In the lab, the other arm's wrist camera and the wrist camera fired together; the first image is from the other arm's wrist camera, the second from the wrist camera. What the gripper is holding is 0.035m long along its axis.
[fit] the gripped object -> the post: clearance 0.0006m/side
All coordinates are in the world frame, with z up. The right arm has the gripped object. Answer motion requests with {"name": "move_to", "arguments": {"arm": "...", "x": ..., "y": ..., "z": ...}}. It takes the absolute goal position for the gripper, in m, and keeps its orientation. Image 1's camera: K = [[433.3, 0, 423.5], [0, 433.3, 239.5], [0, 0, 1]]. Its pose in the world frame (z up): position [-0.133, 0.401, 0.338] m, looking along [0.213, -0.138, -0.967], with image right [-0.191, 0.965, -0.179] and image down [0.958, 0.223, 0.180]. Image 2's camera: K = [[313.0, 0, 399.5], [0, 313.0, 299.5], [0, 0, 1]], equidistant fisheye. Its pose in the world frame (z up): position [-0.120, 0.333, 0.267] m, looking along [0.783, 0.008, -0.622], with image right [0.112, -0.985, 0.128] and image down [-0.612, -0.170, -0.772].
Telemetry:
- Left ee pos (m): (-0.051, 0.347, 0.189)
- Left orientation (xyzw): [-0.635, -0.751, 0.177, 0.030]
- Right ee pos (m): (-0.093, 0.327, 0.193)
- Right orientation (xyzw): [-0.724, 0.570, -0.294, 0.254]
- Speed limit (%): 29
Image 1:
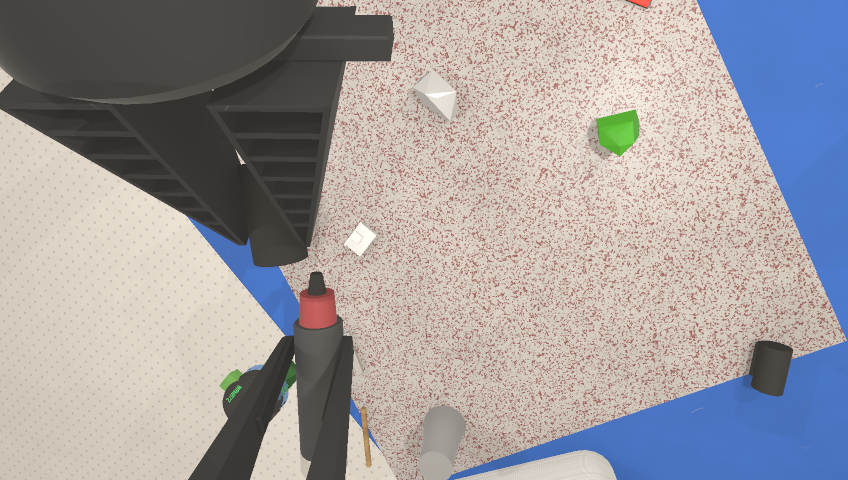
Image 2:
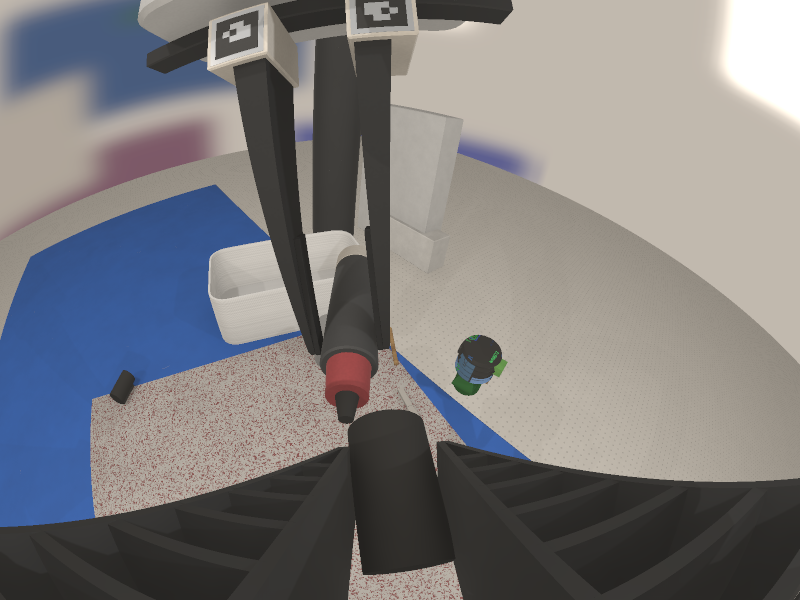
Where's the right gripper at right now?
(-0.093, 0.327, 0.193)
